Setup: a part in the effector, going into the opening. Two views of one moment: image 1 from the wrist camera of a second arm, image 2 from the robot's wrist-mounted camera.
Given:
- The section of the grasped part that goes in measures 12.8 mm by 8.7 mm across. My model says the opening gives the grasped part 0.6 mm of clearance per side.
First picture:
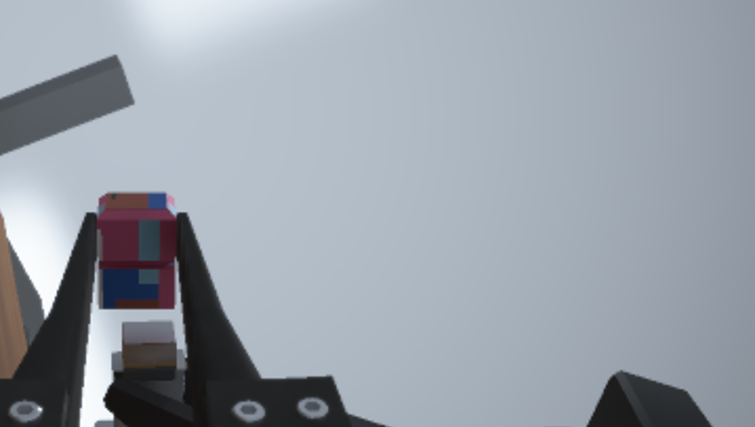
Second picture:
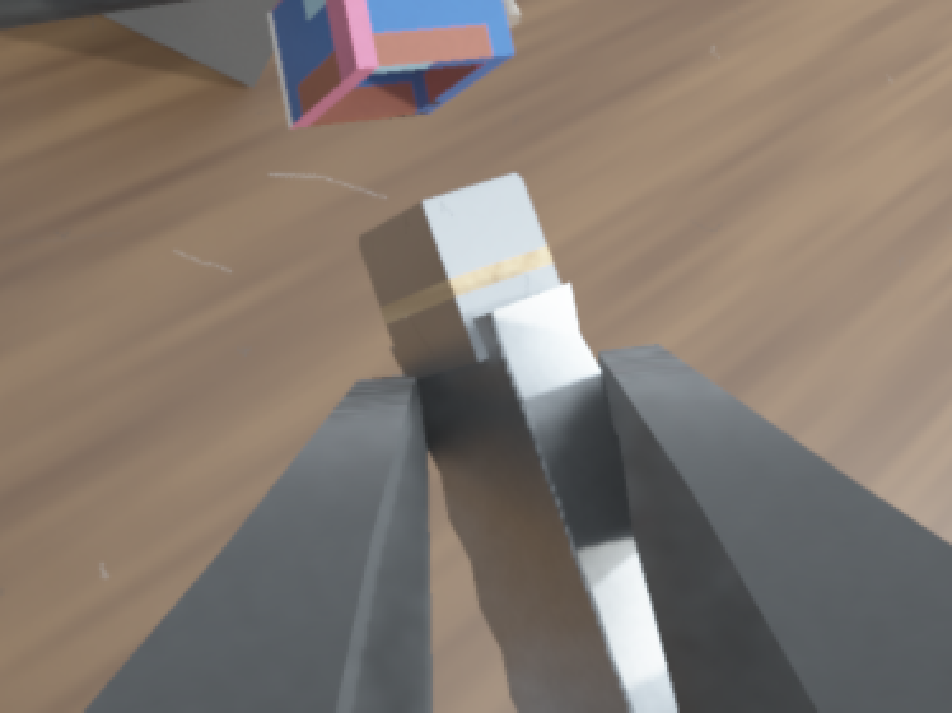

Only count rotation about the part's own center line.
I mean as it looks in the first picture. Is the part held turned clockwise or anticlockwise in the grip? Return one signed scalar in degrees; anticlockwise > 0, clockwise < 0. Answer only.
29.0
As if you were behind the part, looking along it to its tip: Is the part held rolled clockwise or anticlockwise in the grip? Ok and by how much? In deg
29.0° clockwise
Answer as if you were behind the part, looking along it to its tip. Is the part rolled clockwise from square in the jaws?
Yes
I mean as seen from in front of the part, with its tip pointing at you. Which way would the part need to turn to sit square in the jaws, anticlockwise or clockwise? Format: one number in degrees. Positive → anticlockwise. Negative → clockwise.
-29.0
